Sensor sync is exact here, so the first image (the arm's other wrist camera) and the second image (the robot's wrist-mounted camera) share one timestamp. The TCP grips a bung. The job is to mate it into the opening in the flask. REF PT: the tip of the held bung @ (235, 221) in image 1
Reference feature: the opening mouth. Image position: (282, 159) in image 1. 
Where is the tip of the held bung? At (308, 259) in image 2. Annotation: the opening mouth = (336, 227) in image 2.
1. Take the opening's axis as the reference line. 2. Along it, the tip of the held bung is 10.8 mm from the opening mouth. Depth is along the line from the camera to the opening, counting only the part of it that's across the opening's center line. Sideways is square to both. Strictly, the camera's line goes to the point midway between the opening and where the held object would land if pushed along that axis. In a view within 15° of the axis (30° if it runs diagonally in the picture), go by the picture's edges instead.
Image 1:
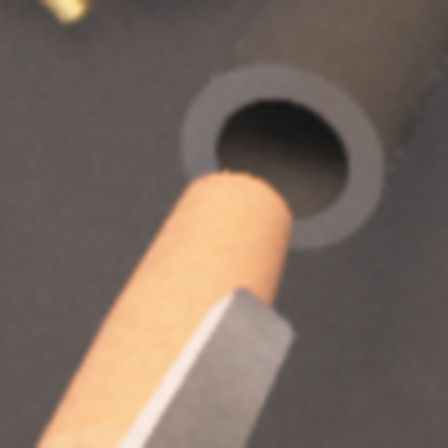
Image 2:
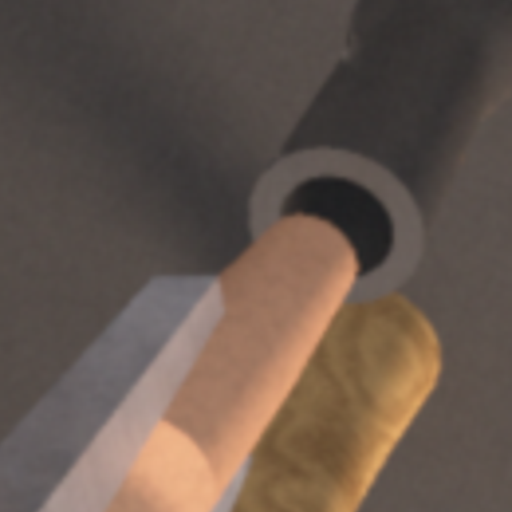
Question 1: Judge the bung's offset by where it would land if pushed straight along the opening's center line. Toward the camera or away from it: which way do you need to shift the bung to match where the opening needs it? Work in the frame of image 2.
Away
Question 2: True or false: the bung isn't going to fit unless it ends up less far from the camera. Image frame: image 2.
False
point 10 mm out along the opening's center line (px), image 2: (312, 272)
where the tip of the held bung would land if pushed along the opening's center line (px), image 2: (335, 211)
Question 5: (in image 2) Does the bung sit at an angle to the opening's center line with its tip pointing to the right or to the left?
right
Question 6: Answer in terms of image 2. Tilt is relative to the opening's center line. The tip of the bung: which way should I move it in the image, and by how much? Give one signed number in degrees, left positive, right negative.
5°
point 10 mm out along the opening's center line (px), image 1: (254, 205)
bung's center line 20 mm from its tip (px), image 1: (180, 348)
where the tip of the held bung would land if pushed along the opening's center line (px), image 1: (267, 171)
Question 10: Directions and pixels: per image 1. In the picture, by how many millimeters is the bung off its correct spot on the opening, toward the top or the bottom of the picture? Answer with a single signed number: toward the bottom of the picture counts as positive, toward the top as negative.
+1 mm
